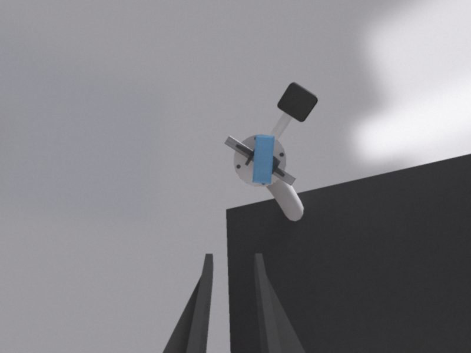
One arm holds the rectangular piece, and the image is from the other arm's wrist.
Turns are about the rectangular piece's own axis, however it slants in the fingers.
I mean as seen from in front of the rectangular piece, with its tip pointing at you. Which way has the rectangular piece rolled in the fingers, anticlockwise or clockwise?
anticlockwise
